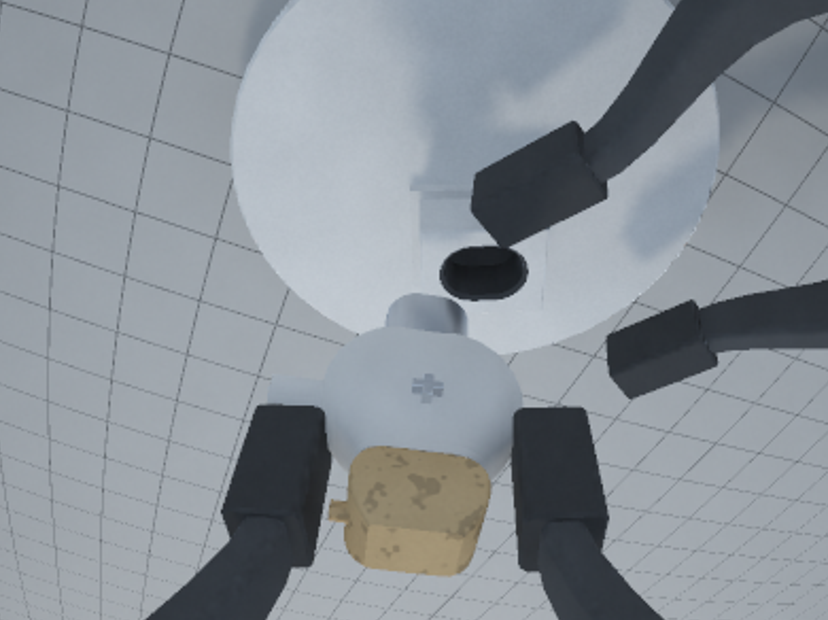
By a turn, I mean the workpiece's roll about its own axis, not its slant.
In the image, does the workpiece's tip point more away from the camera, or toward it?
away
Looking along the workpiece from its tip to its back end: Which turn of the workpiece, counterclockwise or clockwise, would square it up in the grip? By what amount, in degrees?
clockwise, 9°
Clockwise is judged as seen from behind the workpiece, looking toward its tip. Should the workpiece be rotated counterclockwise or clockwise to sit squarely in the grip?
counterclockwise
